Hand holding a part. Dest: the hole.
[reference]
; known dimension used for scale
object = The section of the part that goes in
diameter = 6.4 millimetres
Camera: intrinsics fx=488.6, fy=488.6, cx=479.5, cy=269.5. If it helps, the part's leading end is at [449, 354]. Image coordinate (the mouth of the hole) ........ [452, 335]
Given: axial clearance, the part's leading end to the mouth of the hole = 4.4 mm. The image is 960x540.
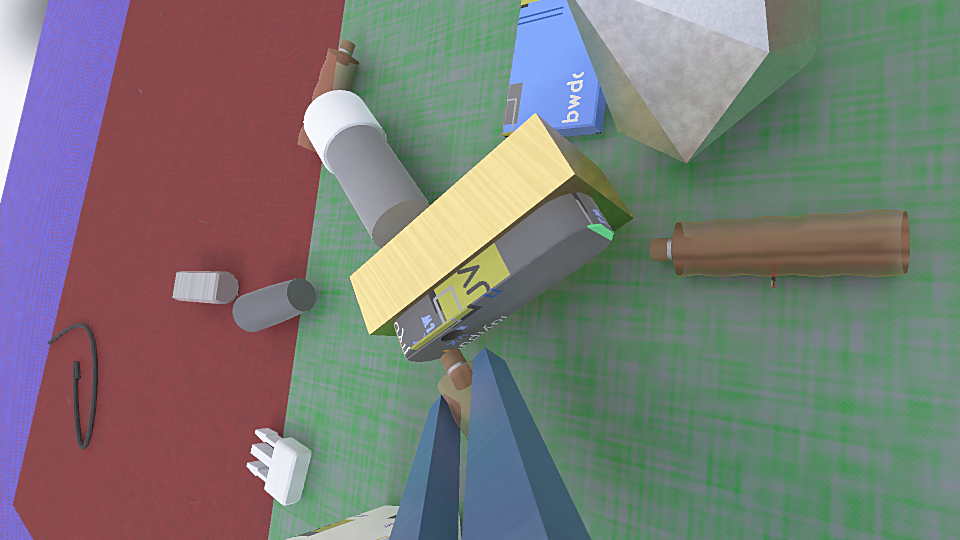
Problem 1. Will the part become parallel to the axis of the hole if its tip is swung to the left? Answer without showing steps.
no
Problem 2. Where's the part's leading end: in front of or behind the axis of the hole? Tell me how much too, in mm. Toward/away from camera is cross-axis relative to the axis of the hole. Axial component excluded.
1.7 mm behind
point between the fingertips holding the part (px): [467, 381]
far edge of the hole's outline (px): [453, 339]
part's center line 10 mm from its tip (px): [466, 383]
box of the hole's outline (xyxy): [441, 329, 462, 341]
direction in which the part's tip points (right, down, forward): [-0.49, -0.73, 0.47]
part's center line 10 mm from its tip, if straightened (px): [462, 386]
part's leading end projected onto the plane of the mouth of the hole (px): [444, 341]
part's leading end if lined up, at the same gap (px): [457, 349]
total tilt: 8 degrees
